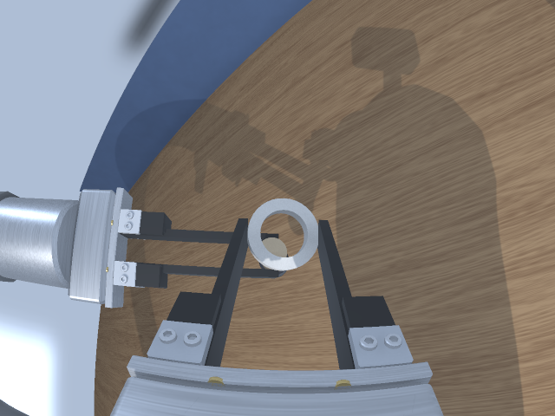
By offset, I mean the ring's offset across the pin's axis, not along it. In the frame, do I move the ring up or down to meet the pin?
down
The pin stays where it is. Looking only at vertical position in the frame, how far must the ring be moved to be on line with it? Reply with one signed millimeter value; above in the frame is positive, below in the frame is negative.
-9 mm
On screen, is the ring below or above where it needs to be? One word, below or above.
above
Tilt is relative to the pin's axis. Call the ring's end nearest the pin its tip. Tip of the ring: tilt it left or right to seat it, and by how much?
Right by 11°
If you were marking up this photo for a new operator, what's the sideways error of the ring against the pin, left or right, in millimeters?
Right, 6 mm
